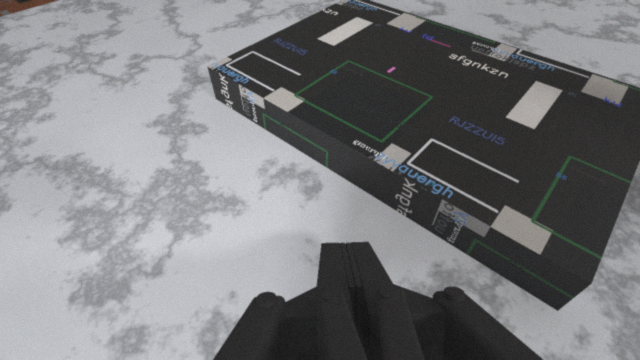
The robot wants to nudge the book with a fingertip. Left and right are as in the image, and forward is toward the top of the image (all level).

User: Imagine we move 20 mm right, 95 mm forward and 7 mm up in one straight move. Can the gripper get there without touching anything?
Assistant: No.
